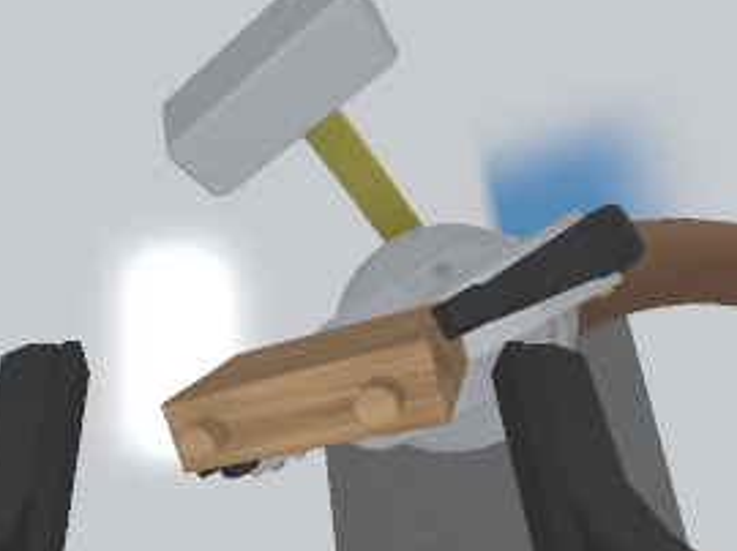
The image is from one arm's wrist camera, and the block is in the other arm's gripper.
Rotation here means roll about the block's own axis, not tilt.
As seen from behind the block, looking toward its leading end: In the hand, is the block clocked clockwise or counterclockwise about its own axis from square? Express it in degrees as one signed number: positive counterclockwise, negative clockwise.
17
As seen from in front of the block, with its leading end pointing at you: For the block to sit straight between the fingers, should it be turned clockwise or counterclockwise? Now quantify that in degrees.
17° counterclockwise
